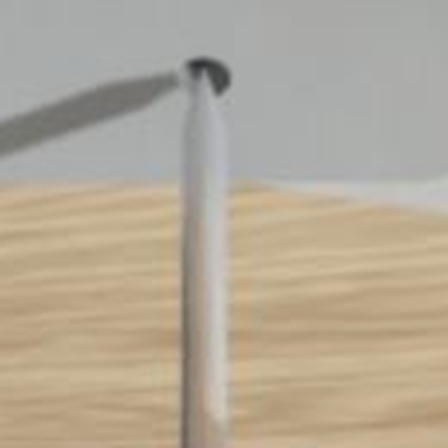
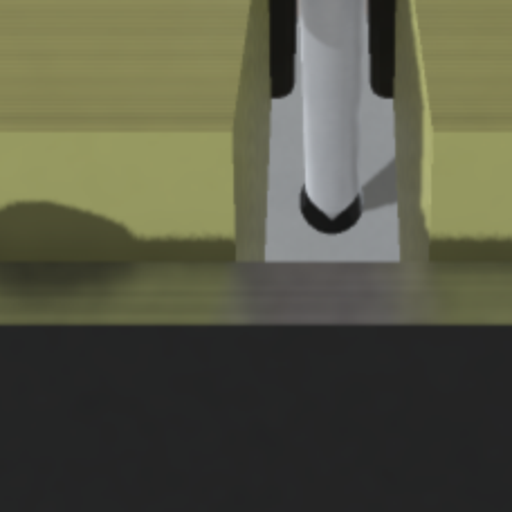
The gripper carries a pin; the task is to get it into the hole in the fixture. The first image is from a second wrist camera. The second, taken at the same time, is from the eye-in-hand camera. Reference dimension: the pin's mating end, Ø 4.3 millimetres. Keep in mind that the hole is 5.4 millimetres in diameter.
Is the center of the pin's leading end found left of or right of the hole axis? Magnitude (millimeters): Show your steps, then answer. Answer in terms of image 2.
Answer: Leading end at (332, 215), hole at (331, 201)
Gap along the axis ≈ 0.2 mm
Pushed straight in, it lands at (332, 215)
Its miss has a component of 0.4 px right
Scale that way ≈ 12.01 px/mm
Offset = 0.4 / 12.01 = 0.0 mm
Answer: 0.0 mm

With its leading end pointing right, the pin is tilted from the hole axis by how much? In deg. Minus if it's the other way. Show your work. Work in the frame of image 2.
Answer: Leading end at (332, 215)
30 mm back along its center line: (332, 46)
If it were straight, that would be at (346, 171)
The difference has a component of 13.3 px left
At about 14.8 px/mm, that's 13.3 / 14.8 = 0.9 mm
Its rear end leans asin(0.9 / 30) = 2° that way, so its leading end points right
Answer: 2

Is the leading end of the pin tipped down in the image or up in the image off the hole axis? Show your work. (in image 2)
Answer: Leading end at (332, 215)
30 mm back along its center line: (332, 46)
If it were straight, that would be at (346, 171)
The difference has a component of 127.6 px up in the image
At about 14.8 px/mm, that's 127.6 / 14.8 = 8.6 mm
Its rear end leans asin(8.6 / 30) = 17° that way, so its leading end points down in the image
Answer: down

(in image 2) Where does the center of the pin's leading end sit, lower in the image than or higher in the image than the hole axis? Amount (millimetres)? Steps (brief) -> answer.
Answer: Leading end at (332, 215), hole at (331, 201)
Gap along the axis ≈ 0.2 mm
Pushed straight in, it lands at (332, 215)
Its miss has a component of 14.7 px down in the image
Scale that way ≈ 12.23 px/mm
Offset = 14.7 / 12.23 = 1.2 mm
Answer: lower, 1.2 mm
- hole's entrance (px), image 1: (203, 78)
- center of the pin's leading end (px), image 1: (203, 71)
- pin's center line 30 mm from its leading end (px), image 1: (203, 372)
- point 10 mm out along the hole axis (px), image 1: (200, 159)
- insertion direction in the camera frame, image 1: [0.03, -0.91, 0.41]
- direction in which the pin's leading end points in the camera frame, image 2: [0.00, 0.56, 0.83]
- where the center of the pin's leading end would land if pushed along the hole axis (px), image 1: (203, 69)
